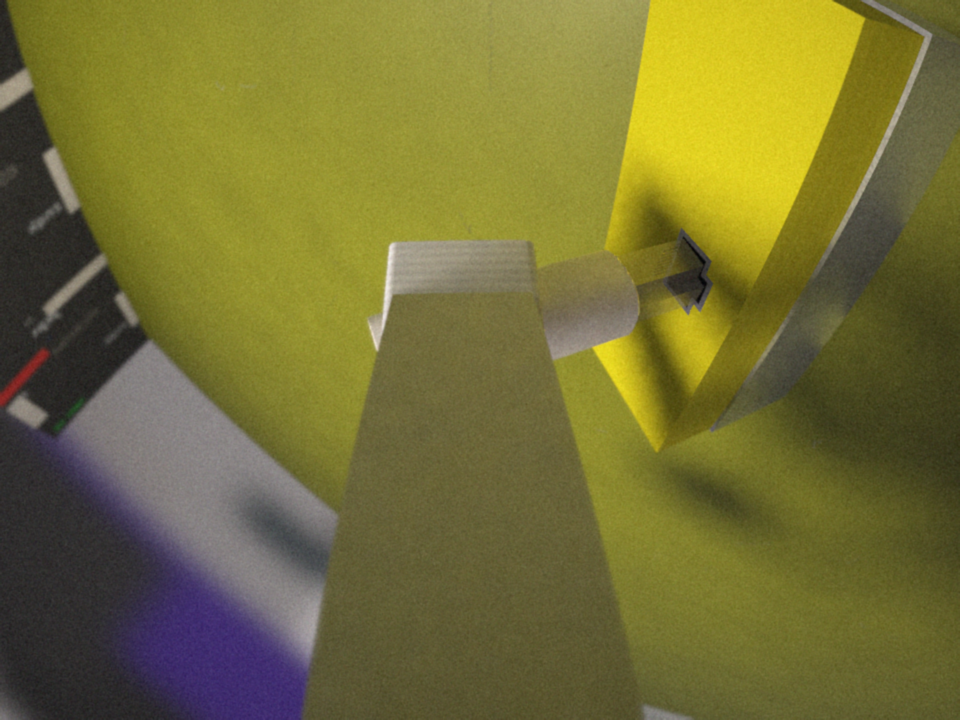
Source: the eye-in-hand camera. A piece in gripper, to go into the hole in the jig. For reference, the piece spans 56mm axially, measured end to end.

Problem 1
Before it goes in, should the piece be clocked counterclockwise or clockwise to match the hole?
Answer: counterclockwise
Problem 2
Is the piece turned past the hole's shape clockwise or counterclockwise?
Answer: clockwise
